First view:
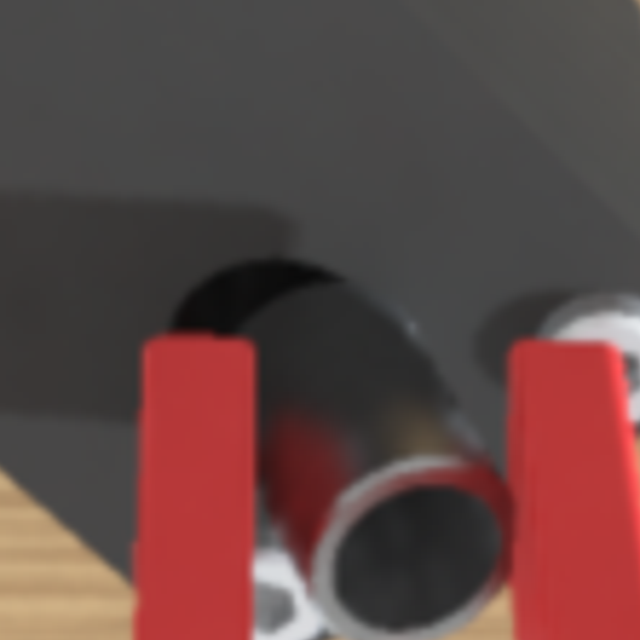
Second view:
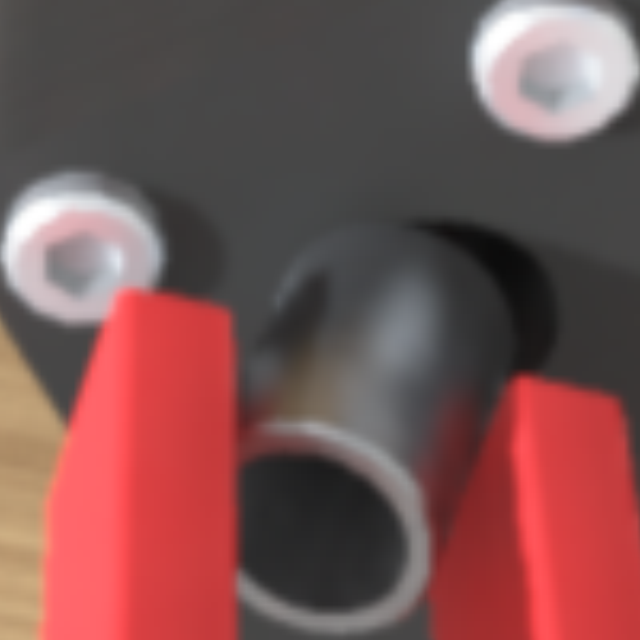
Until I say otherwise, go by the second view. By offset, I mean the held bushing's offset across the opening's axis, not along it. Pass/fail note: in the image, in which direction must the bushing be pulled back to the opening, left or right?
Right
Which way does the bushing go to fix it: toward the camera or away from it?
Away from the camera, 1.1 mm.
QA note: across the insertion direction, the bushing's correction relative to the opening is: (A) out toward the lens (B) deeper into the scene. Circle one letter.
B
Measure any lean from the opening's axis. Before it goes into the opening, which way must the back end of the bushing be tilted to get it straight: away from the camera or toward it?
The back end must be tilted 3° away from the camera.
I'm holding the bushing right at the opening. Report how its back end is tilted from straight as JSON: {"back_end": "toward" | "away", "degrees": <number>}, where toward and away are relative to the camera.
{"back_end": "toward", "degrees": 3}
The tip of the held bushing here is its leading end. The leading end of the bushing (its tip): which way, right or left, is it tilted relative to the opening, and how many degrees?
Right, 16°
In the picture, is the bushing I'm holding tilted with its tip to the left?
No
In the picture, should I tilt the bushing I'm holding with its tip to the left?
Yes
